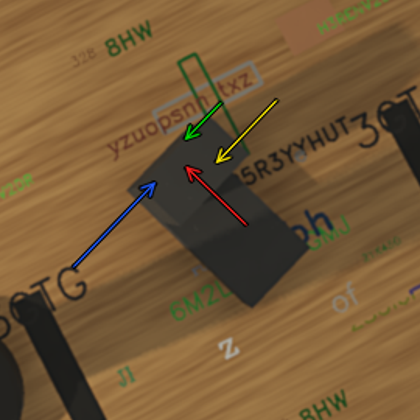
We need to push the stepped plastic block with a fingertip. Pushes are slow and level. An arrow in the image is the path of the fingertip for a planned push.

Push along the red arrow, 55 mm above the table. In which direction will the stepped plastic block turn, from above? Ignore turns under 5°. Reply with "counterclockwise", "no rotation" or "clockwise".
no rotation
